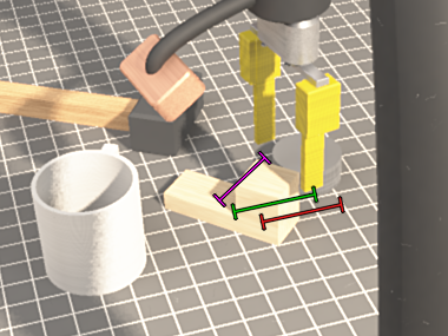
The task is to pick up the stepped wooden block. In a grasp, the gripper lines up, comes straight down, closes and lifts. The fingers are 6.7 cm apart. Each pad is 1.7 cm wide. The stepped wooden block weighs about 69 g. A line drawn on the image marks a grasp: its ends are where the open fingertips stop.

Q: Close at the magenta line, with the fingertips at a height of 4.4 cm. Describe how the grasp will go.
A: It's held firmly, and lifts cleanly.
